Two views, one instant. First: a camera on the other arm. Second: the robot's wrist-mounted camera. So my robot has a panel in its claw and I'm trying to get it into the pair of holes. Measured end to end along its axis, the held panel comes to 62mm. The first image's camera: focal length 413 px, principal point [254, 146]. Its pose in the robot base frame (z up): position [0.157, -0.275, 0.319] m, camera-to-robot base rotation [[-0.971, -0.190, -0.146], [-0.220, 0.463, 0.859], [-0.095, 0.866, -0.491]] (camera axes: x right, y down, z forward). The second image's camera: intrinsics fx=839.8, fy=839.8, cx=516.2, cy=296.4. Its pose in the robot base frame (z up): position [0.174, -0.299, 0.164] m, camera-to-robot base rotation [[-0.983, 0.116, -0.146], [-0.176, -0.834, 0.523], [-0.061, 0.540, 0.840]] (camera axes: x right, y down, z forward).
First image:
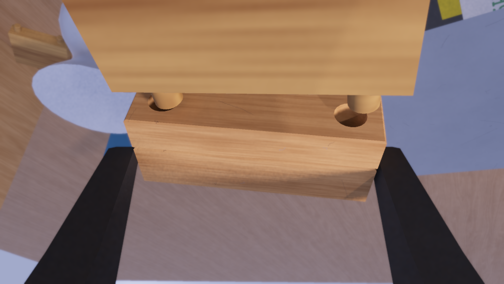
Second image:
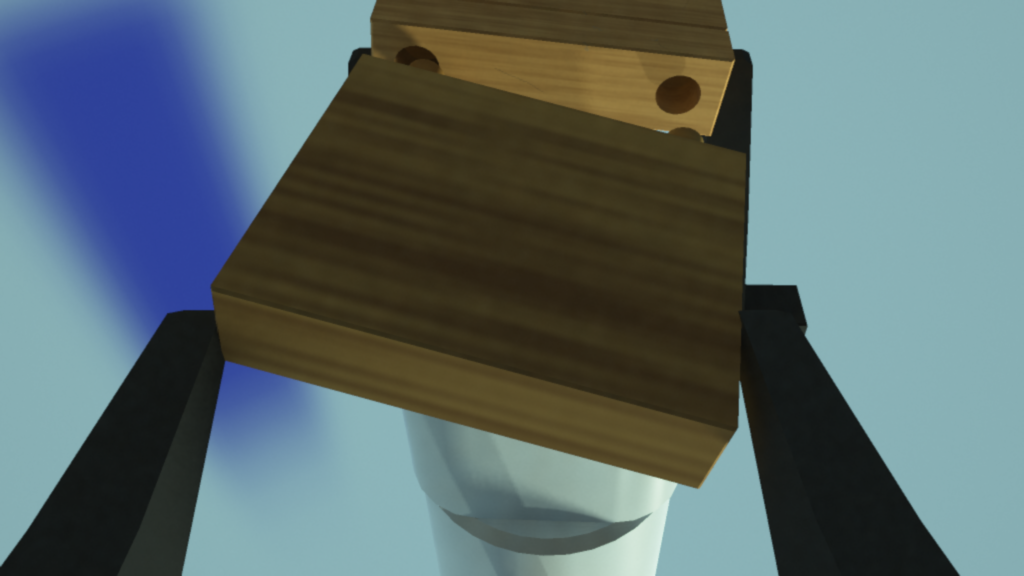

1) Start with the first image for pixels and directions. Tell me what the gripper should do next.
Swing the panel's tail end 9 degrees to the right, pivoting on its leading end. Roll it 4 degrees anticlockwise, as seen from its tail end. Move the panel 1 mm to the left and 3 mm away from the viewer. Then guide it straight in.

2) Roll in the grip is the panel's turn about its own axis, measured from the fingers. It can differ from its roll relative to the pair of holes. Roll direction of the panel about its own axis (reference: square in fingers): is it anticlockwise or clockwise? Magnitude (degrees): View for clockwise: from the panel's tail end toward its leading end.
Clockwise, 8 degrees

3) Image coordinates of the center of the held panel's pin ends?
[261, 102]

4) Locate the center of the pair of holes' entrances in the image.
[255, 107]

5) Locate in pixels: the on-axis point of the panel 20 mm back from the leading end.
[246, 25]

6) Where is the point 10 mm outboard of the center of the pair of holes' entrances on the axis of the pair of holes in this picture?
[255, 74]

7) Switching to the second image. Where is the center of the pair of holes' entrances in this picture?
[548, 80]

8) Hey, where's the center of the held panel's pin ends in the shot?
[554, 108]

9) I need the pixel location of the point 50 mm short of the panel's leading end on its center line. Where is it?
[486, 322]

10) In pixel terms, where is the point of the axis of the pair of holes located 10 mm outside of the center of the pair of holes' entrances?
[546, 114]

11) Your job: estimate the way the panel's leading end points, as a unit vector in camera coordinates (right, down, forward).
[0.20, -0.70, 0.69]

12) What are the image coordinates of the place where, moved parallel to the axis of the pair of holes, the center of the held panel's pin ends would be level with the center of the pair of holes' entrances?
[555, 94]

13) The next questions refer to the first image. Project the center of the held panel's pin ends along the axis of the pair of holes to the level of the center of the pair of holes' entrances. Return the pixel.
[261, 115]

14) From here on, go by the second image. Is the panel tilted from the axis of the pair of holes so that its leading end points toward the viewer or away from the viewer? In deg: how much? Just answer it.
Away, 1 degree

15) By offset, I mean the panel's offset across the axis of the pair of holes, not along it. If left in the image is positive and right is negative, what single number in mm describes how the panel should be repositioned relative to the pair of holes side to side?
+1 mm

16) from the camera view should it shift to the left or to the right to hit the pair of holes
to the left

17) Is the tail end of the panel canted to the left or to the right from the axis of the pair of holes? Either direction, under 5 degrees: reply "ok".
Left

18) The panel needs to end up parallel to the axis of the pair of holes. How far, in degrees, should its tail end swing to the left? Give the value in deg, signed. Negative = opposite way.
-9
